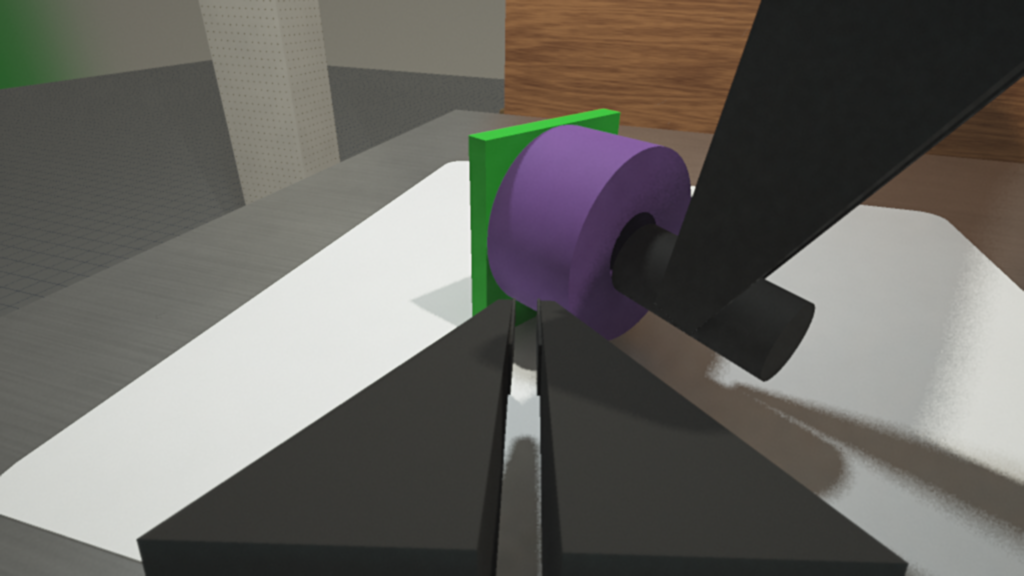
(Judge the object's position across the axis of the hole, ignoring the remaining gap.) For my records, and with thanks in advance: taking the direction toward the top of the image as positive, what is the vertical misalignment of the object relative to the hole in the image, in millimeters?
-2.1 mm

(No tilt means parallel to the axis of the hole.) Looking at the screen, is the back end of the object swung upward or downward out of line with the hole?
downward
